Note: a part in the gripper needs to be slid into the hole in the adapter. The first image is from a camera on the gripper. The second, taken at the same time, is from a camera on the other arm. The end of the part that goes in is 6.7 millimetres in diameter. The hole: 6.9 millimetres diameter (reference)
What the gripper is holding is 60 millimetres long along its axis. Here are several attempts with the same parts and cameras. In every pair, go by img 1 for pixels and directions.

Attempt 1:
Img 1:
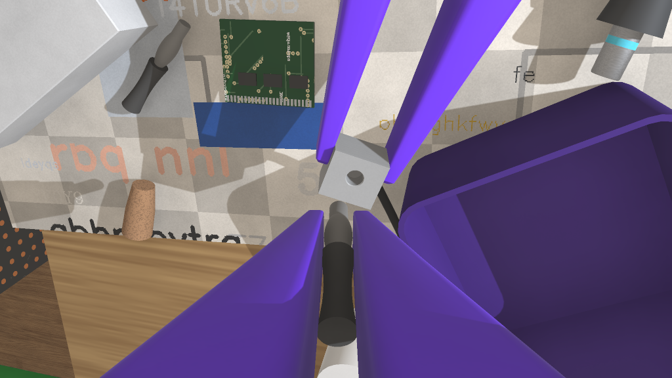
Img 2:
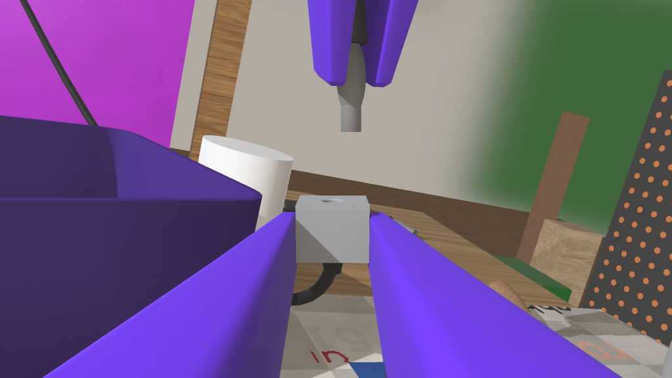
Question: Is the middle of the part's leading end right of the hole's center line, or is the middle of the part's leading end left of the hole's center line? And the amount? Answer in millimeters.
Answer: Left, 6 mm
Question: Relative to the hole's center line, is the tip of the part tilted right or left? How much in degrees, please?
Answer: 0 degrees
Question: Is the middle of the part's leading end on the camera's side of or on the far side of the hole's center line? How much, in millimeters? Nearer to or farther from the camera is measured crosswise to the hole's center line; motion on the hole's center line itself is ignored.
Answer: 0 mm
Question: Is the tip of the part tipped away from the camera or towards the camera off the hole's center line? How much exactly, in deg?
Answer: 0 degrees
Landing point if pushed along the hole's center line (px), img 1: (339, 178)
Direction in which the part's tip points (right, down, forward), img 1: [0.02, -0.51, 0.86]

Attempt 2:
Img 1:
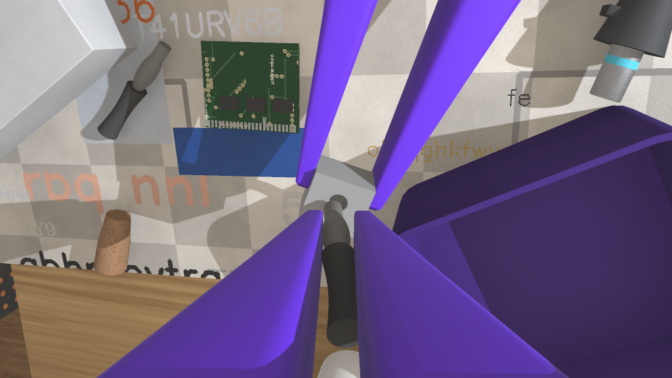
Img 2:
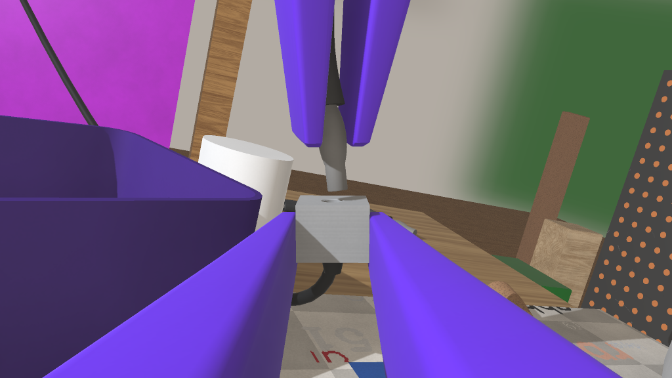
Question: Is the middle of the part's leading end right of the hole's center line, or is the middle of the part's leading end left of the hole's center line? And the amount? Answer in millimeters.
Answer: Left, 2 mm
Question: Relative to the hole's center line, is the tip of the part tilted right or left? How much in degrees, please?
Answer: Left, 5 degrees
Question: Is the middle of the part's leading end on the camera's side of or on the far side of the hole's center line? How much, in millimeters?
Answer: 0 mm
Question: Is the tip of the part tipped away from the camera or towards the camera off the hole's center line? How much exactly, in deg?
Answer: Towards, 6 degrees
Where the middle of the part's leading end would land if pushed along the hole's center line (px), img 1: (332, 203)
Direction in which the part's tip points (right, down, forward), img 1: [-0.06, -0.52, 0.85]

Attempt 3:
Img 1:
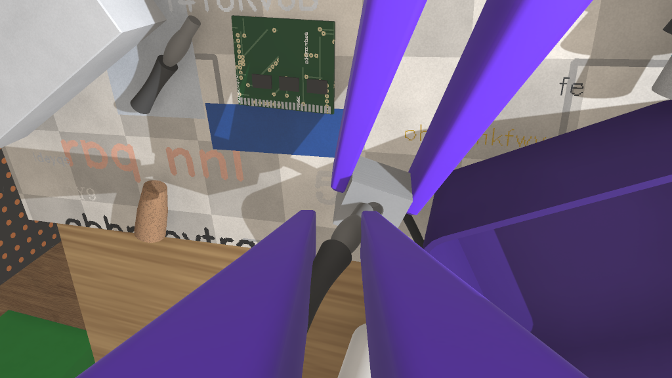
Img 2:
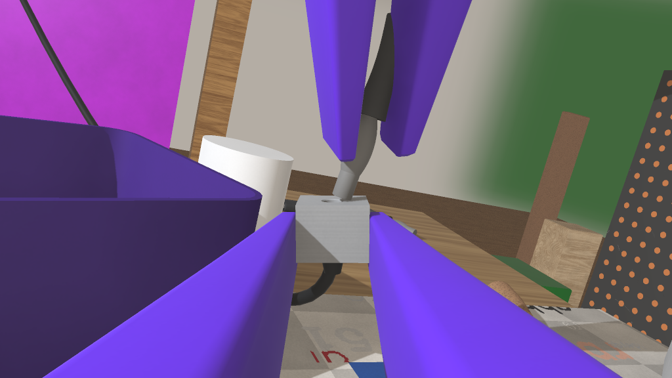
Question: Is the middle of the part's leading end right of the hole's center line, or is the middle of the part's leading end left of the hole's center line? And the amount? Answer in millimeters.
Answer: Left, 3 mm
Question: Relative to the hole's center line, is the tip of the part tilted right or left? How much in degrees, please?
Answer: Right, 18 degrees
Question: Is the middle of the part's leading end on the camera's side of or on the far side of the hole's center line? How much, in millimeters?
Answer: Camera's side, 1 mm
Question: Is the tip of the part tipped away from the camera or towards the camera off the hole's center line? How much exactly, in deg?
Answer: Away, 5 degrees
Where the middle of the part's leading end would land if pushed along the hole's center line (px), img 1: (365, 208)
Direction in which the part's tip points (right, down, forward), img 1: [0.39, -0.46, 0.80]

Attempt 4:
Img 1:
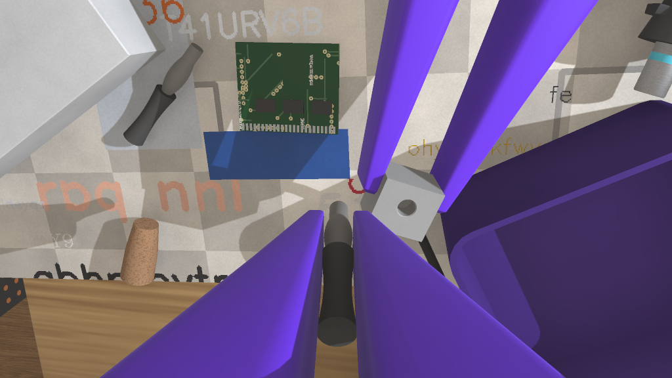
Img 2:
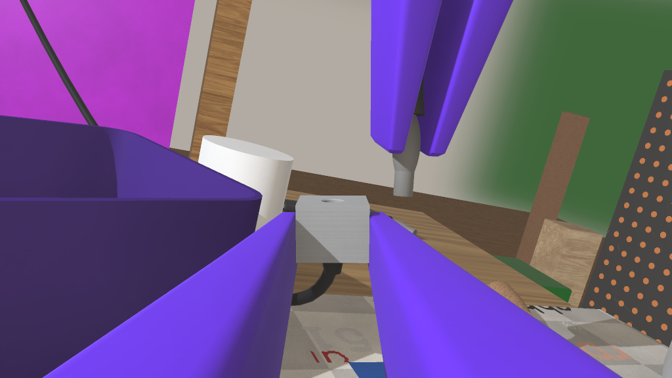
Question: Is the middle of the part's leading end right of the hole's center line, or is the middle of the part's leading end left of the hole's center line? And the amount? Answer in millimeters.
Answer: Left, 24 mm
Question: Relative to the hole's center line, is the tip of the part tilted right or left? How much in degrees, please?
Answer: Right, 6 degrees
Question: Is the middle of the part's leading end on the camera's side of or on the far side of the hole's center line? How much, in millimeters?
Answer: Camera's side, 8 mm
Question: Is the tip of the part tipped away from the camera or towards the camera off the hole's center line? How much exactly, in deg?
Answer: Towards, 2 degrees
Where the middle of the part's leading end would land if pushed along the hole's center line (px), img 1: (338, 207)
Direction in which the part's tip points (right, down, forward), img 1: [0.02, -0.51, 0.86]
